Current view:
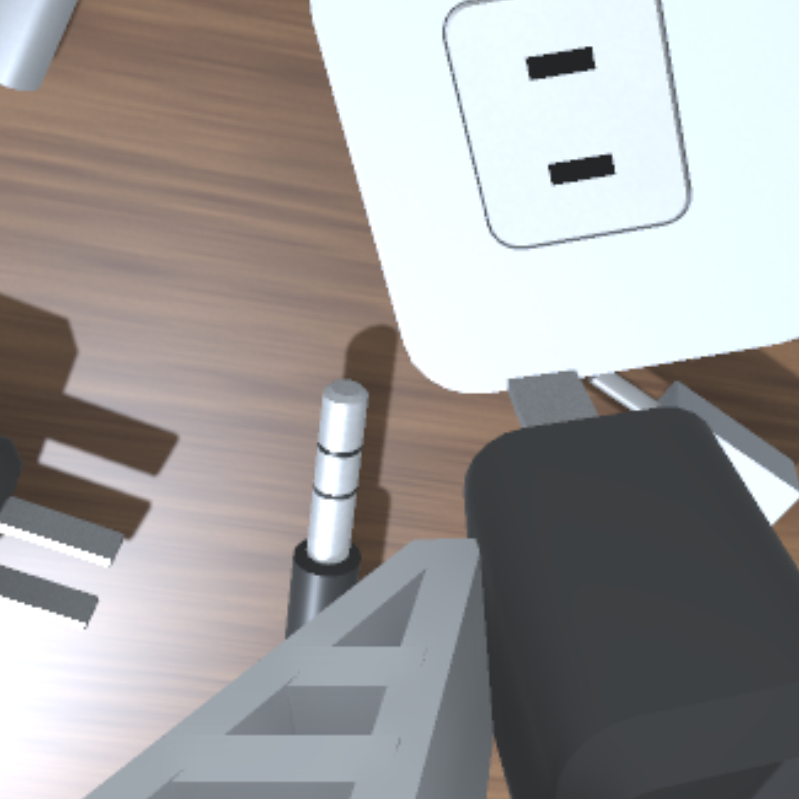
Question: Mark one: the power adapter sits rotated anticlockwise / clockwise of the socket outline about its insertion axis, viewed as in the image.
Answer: clockwise
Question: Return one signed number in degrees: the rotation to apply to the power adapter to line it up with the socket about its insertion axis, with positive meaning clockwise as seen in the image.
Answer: -9
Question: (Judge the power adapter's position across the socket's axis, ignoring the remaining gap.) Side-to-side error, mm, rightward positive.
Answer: -2.7 mm
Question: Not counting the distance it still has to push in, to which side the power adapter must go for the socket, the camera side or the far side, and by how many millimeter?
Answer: To the camera side, 17.7 mm.
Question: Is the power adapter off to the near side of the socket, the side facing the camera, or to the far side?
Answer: far
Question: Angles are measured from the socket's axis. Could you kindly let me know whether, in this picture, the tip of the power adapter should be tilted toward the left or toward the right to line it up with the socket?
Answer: The tip should be tilted toward the right.
